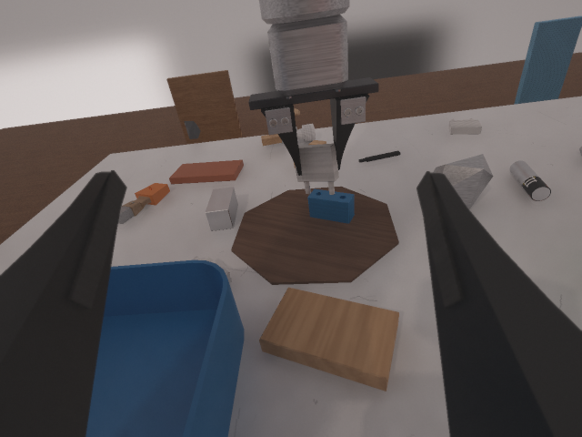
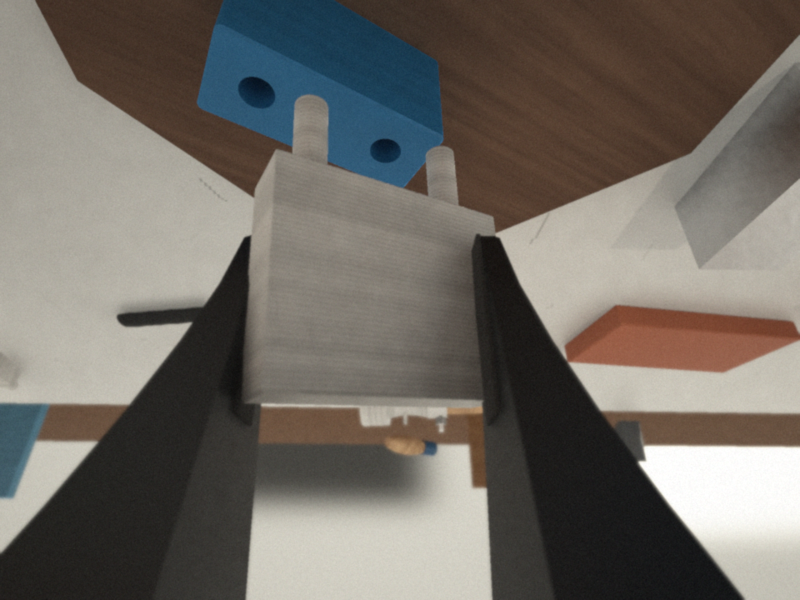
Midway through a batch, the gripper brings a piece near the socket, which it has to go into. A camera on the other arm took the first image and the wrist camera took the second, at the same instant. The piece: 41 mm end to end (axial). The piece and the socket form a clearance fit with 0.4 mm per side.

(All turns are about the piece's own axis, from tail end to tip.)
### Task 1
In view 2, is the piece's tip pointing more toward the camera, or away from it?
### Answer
away
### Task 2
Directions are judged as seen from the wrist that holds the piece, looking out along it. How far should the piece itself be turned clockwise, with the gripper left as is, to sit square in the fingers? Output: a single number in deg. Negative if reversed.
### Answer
-31
